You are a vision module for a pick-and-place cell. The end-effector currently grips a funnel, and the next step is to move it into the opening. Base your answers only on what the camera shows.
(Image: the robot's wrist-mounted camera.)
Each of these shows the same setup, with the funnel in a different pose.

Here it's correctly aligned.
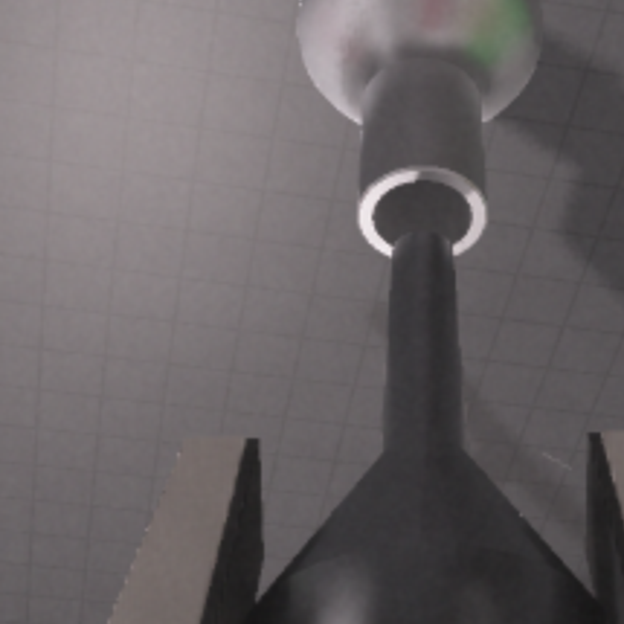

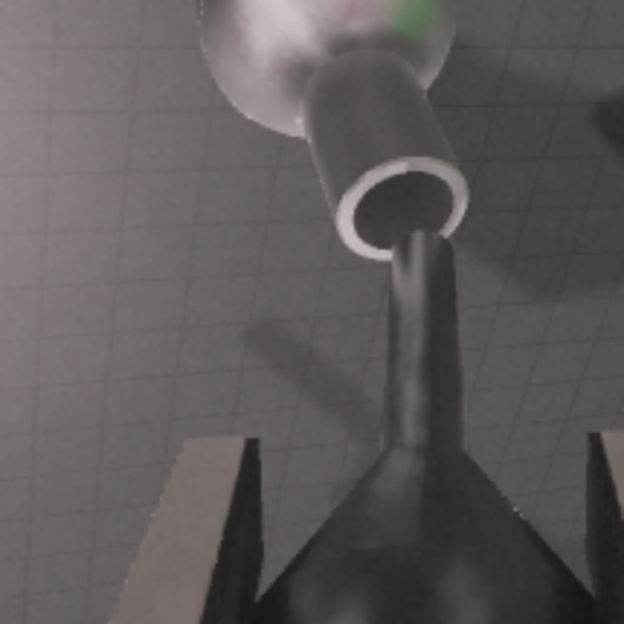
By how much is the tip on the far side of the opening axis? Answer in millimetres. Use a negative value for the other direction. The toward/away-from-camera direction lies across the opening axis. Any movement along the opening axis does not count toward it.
5.7
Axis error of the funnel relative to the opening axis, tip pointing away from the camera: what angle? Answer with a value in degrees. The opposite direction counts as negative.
4
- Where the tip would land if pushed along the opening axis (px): x=417, y=240

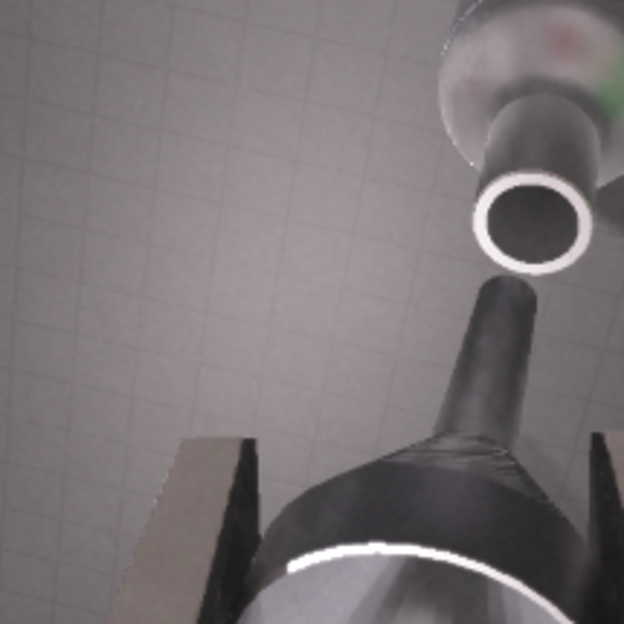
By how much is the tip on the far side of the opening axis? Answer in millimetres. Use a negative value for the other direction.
1.8
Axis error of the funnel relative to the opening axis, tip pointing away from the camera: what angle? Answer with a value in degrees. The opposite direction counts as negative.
1
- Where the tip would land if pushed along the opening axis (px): x=517, y=233
